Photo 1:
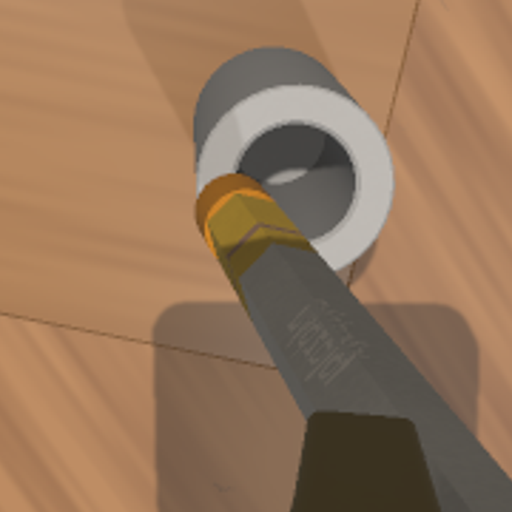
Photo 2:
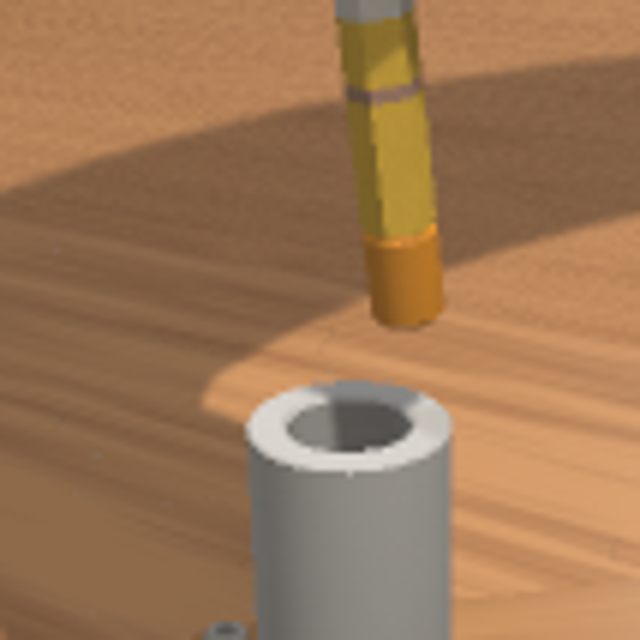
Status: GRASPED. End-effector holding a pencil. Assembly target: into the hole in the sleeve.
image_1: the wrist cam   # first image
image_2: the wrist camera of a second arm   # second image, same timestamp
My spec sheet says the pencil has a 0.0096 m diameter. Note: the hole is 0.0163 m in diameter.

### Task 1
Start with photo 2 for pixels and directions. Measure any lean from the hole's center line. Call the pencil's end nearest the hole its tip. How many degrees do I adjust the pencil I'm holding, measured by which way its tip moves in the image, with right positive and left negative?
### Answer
-5°
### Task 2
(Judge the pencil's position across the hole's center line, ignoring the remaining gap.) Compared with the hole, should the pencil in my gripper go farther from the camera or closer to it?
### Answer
It should go closer to the camera.
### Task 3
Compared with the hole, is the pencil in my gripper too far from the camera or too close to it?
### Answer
It's too far from the camera.
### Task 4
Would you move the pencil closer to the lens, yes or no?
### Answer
Yes
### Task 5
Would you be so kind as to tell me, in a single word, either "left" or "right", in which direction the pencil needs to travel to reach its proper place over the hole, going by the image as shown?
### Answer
left
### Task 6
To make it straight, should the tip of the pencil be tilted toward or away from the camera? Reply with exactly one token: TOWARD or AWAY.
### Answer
TOWARD
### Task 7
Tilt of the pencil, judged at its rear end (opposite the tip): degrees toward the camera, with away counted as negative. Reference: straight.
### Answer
3°
